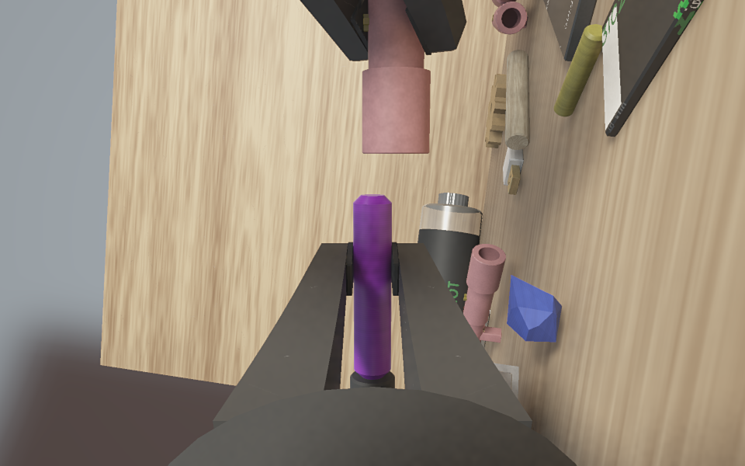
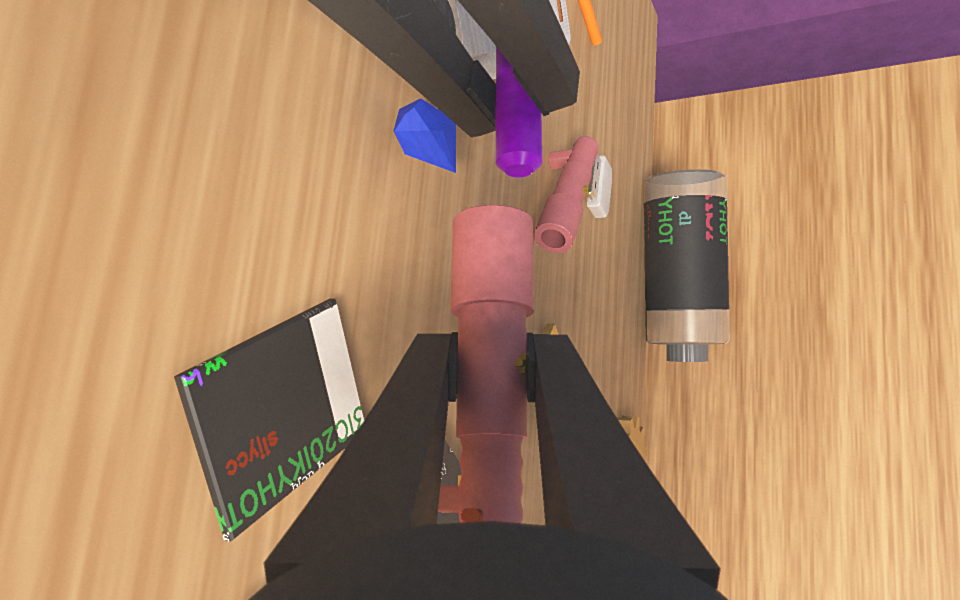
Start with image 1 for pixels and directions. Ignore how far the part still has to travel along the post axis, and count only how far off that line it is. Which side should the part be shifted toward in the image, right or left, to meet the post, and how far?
Left, 6.0 mm

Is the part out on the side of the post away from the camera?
No
